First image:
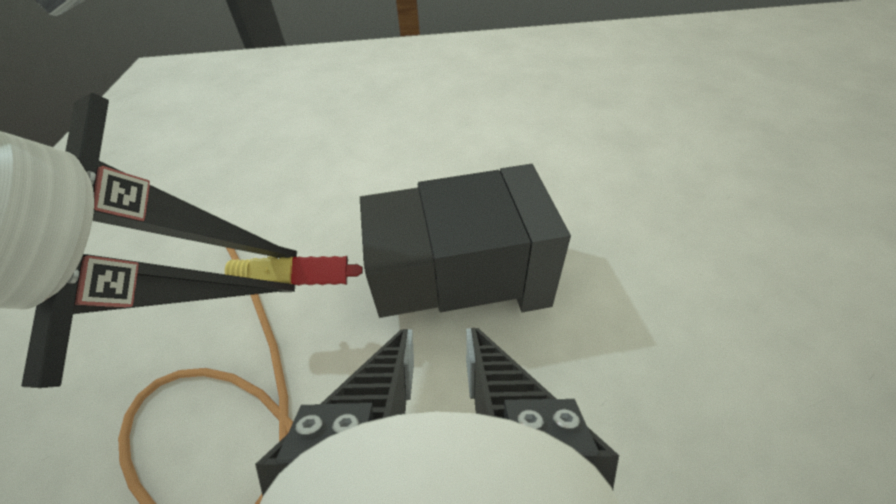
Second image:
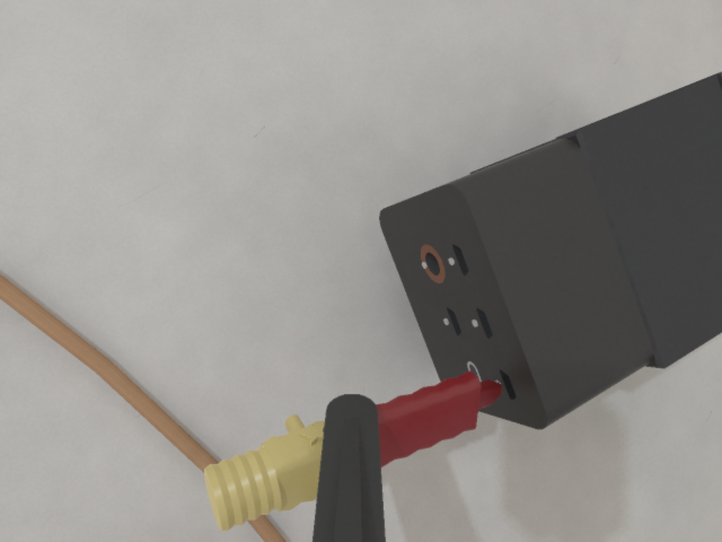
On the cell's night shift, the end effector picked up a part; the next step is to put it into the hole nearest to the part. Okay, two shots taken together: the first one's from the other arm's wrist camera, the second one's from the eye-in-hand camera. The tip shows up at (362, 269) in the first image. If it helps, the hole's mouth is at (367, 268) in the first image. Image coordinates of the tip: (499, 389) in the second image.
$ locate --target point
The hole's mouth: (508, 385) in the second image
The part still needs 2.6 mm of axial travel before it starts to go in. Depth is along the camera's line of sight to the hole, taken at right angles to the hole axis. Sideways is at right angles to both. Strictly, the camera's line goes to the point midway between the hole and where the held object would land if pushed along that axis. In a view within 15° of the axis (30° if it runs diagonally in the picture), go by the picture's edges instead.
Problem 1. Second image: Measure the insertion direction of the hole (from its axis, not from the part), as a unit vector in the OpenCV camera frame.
[0.86, -0.37, 0.35]
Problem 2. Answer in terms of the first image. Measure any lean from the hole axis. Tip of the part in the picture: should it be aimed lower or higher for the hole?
higher
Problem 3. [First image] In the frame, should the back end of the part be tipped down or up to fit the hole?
down
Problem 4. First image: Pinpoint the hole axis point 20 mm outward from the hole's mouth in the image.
(331, 274)
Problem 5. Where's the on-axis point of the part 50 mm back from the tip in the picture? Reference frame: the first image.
(274, 271)
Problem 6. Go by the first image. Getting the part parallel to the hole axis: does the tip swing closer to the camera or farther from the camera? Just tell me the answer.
farther
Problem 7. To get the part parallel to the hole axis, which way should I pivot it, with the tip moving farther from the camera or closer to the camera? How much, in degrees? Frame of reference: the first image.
farther, 4°
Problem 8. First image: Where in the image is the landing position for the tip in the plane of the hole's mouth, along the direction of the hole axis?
(367, 269)
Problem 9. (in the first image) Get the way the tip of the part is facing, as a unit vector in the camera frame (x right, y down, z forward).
[1.00, -0.02, 0.02]
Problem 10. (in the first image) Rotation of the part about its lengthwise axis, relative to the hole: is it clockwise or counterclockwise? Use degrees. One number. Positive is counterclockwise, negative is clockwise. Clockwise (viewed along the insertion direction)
-30
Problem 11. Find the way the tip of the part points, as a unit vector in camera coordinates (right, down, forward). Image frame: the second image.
[0.89, -0.22, 0.41]
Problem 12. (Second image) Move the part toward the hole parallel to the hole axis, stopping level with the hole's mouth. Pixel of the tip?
(507, 385)
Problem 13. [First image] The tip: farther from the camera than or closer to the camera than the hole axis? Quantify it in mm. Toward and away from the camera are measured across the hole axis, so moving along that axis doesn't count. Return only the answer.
0 mm
